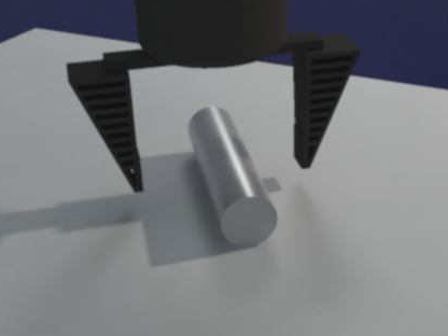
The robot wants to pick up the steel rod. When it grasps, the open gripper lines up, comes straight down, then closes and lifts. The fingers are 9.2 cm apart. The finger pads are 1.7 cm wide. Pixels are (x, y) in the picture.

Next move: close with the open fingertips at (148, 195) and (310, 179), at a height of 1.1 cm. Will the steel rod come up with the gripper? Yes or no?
Yes
